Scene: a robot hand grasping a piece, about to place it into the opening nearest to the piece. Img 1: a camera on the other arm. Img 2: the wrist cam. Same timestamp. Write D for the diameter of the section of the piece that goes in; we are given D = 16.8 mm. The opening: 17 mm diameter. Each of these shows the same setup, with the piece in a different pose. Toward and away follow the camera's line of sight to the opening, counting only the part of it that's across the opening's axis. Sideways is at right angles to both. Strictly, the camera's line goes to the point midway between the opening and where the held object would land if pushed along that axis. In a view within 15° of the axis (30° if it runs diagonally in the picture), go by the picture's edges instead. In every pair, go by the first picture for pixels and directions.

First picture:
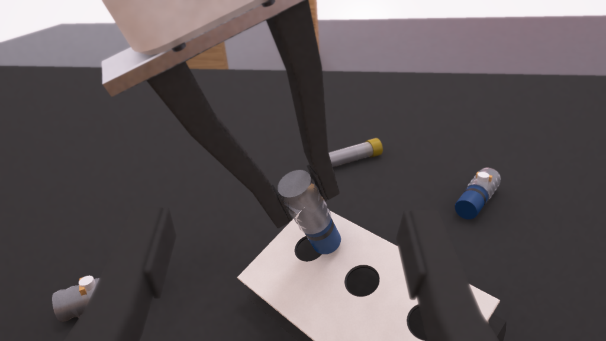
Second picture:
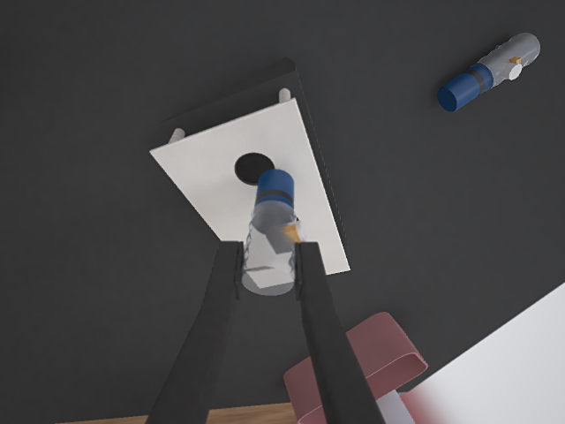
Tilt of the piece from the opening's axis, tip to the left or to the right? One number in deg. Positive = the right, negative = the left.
3
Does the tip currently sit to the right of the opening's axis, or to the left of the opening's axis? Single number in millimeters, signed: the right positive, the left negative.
11
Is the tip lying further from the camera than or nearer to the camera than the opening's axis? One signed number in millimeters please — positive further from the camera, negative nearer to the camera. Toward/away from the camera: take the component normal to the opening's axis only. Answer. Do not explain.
-4
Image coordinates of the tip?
(327, 242)
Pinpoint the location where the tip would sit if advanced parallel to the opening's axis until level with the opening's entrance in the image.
(328, 244)
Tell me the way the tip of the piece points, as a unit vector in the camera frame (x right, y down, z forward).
[0.35, 0.66, 0.67]

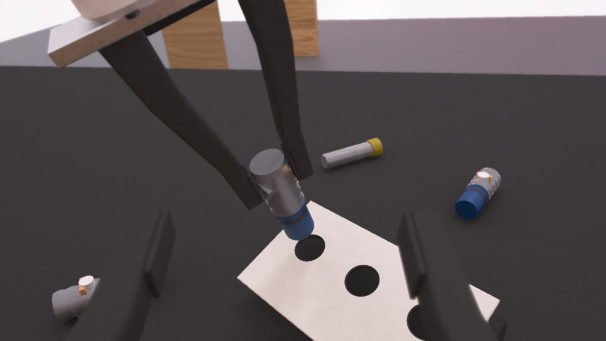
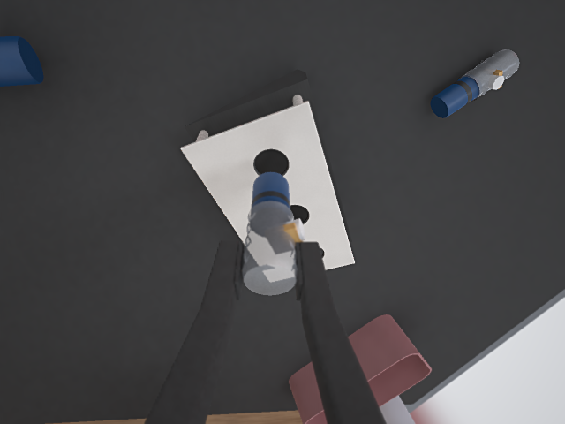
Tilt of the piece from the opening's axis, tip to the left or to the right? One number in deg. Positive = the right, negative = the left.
0
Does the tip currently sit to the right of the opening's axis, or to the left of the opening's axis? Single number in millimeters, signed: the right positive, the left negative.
0
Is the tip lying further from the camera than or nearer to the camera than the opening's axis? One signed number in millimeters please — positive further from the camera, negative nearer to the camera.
0
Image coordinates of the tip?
(300, 228)
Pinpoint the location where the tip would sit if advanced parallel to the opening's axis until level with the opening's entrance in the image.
(309, 247)
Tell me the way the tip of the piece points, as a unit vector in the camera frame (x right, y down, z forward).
[0.29, 0.69, 0.67]

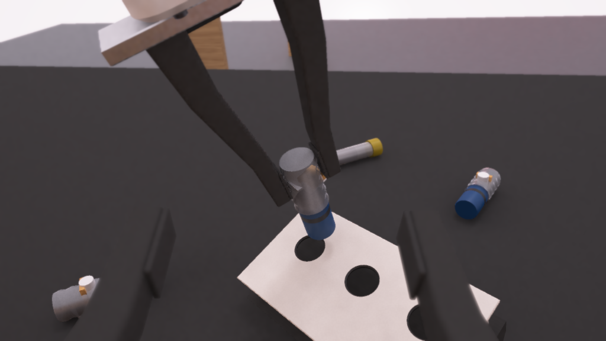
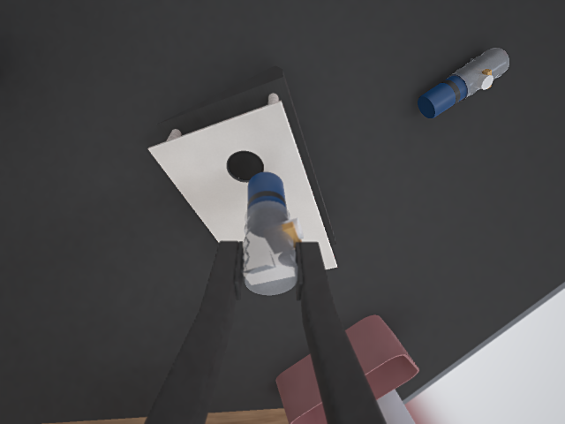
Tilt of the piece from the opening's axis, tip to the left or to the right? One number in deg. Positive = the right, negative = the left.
-3
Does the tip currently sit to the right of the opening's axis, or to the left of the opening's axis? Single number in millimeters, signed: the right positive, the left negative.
11
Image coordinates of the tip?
(321, 228)
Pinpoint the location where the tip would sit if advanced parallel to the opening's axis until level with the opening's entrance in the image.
(326, 241)
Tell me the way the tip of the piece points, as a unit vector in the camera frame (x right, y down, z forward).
[0.25, 0.72, 0.64]

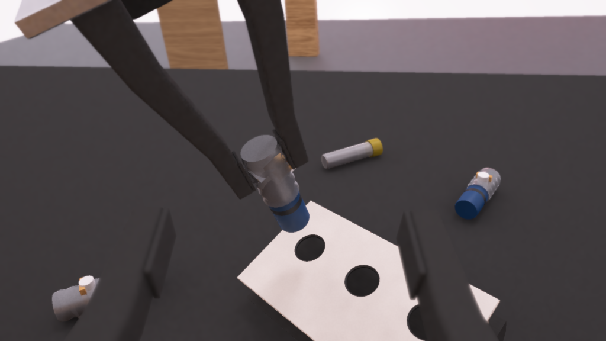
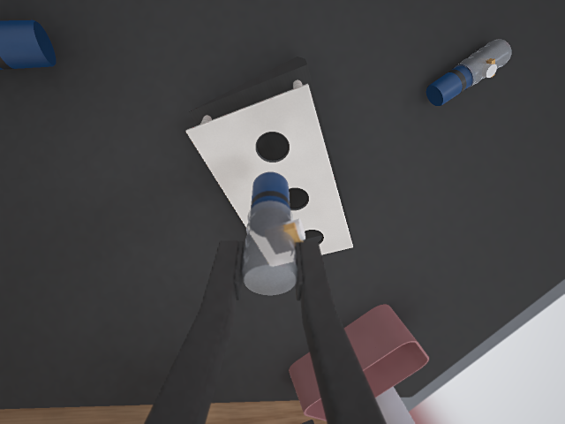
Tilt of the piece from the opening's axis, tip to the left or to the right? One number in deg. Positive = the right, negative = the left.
0
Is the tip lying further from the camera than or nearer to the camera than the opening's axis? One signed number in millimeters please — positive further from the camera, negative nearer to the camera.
-4
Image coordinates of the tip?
(294, 220)
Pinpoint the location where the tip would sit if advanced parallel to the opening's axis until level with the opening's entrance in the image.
(311, 252)
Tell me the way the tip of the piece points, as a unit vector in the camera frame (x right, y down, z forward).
[0.29, 0.69, 0.67]
